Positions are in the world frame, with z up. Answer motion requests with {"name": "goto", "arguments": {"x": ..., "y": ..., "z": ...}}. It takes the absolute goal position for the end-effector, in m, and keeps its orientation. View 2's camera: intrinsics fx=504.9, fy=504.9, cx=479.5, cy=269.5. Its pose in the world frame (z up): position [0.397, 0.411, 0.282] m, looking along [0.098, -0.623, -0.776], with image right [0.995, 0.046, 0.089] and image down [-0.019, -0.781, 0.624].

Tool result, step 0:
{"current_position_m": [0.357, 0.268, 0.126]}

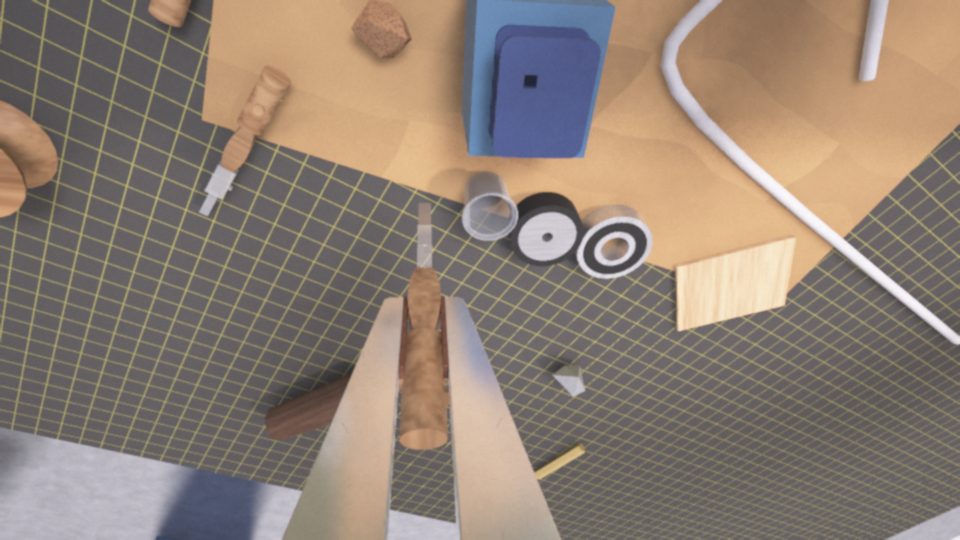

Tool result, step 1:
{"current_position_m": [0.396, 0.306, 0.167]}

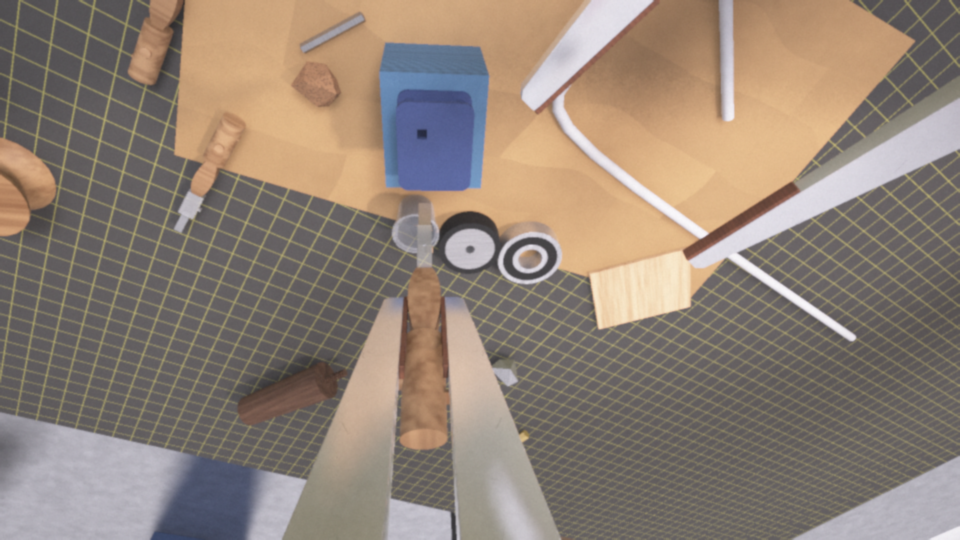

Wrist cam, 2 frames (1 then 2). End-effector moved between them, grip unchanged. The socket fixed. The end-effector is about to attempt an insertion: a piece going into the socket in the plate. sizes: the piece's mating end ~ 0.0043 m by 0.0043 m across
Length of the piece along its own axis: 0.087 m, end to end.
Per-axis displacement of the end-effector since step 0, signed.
[0.039, 0.038, 0.041]

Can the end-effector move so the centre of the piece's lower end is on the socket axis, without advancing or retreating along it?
{"name": "goto", "arguments": {"x": 0.395, "y": 0.307, "z": 0.167}}
